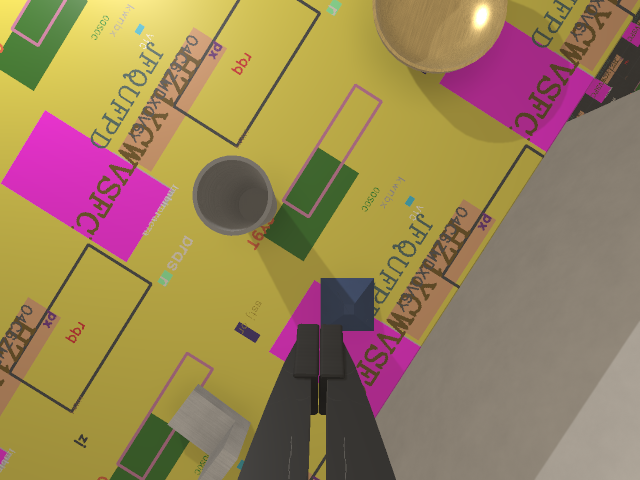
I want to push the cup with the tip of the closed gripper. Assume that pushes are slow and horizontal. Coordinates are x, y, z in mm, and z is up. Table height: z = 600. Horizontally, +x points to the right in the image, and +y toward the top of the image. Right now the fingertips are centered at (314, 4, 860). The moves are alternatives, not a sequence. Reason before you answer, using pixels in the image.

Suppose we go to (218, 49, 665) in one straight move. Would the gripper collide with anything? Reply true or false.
Path of the gripper's tip: (319, 343) to (213, 223)
Height above the table: 260 mm to 65 mm
After 180 mm, a finger hits the cup at (230, 234).
Answer: true

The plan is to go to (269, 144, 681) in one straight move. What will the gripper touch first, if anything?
Path of the gripper's tip: (319, 343) to (267, 109)
Height above the table: 260 mm to 81 mm
Nothing is in the way.
Answer: Nothing
